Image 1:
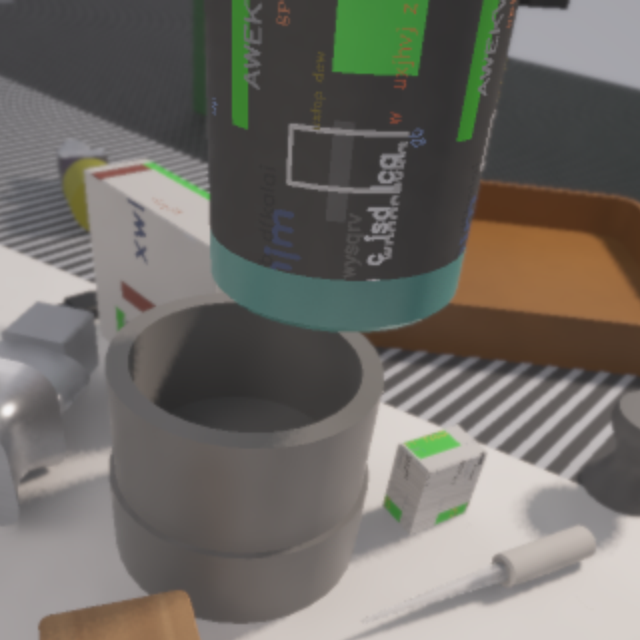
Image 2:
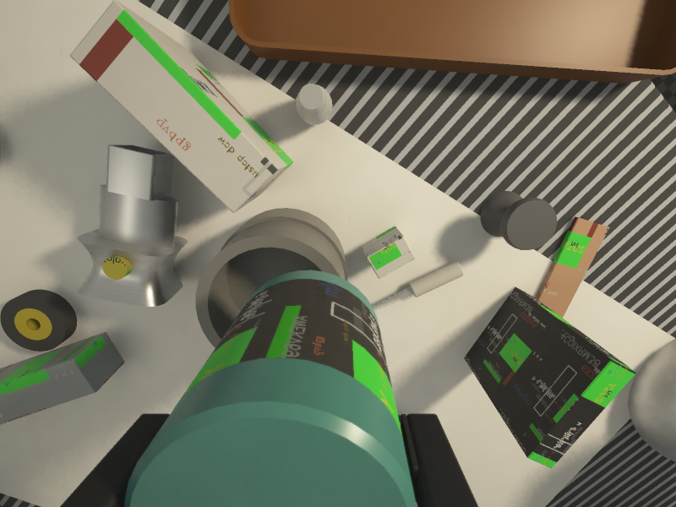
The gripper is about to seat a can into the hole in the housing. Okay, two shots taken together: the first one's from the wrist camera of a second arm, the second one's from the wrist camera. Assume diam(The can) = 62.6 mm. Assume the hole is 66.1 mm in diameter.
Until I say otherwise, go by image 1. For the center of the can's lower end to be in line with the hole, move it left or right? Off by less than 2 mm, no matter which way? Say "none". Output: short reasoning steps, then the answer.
Leading end at (333, 277), hole at (247, 359)
Gap along the axis ≈ 27.5 mm
Pushed straight in, it lands at (320, 366)
Its miss has a component of 73.5 px right
Scale that way ≈ 3.53 px/mm
Offset = 73.5 / 3.53 = 20.8 mm
Final answer: left
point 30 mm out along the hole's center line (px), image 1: (253, 260)
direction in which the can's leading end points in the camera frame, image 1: [-0.05, 0.77, 0.63]
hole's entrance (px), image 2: (272, 308)
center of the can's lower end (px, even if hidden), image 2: (310, 335)
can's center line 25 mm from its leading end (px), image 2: (303, 366)
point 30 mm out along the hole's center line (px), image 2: (262, 338)
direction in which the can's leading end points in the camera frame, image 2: [0.00, -0.26, 0.96]
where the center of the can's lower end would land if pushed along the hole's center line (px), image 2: (312, 308)
